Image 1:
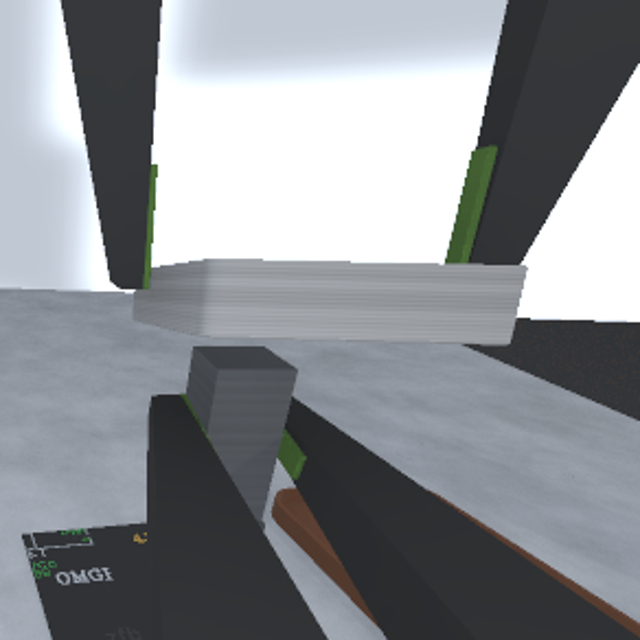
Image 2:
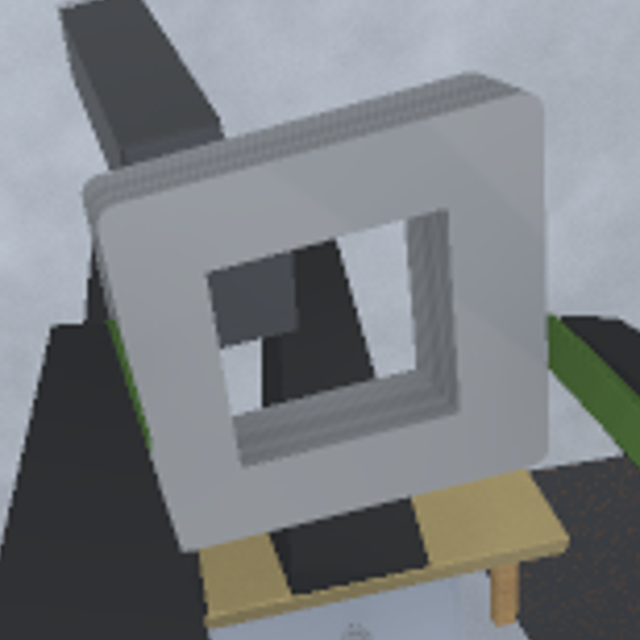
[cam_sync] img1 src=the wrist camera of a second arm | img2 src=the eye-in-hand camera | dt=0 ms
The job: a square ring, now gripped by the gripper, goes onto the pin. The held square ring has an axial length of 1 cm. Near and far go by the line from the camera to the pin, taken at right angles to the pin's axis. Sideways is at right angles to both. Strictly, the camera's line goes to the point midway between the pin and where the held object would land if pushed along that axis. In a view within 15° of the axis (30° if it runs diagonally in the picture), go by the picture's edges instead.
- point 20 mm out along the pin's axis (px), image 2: (295,411)
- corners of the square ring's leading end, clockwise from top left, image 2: (77,179), (485,66), (500,415), (152,502)
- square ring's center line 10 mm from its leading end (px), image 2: (336,343)
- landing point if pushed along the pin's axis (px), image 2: (289,282)
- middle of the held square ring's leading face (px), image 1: (280,329)
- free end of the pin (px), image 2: (238,300)
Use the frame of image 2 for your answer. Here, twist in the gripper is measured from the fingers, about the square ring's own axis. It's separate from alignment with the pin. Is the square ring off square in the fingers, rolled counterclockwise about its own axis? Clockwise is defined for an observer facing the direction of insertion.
yes
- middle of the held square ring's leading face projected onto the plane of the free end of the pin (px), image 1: (274,355)
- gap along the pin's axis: 5 mm
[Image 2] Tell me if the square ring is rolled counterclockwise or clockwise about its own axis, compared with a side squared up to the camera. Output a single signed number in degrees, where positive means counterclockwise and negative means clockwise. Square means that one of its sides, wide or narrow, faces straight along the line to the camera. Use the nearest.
-28
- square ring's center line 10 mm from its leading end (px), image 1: (288,271)
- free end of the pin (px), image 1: (242,356)
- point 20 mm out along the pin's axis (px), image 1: (264,239)
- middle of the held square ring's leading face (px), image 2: (303,305)
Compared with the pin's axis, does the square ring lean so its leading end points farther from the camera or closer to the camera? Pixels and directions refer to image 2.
farther
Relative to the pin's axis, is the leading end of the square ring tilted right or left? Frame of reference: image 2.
left
